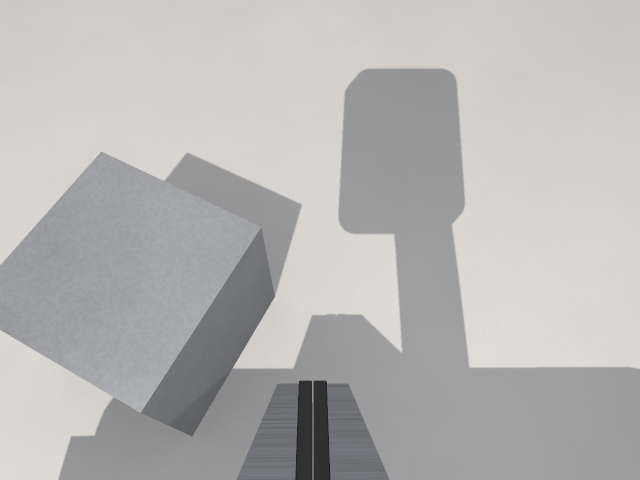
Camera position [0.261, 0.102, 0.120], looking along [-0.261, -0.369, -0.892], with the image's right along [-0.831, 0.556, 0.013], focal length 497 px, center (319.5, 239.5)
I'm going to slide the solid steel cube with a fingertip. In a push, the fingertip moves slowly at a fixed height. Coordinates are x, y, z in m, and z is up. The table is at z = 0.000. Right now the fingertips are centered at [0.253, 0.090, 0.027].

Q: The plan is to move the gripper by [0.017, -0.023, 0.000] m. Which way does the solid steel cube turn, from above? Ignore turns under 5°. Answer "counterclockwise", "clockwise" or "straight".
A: clockwise

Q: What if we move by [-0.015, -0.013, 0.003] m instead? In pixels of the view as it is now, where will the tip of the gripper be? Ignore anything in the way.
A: [340, 297]

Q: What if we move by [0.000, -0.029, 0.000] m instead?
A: [231, 276]

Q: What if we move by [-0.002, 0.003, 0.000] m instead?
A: [328, 411]
